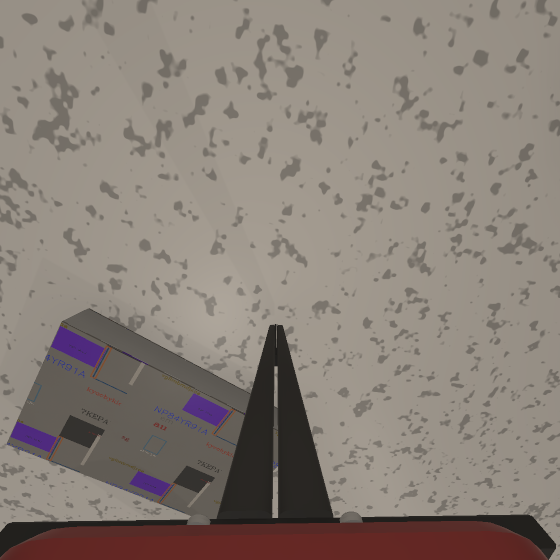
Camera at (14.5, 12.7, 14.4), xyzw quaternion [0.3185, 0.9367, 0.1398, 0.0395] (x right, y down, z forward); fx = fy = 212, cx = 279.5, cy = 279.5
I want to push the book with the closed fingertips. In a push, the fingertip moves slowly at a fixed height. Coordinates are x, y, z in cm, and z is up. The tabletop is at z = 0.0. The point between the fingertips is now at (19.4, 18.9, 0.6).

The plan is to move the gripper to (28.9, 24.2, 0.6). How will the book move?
It slides, and turns clockwise by about 20° (seen from above).
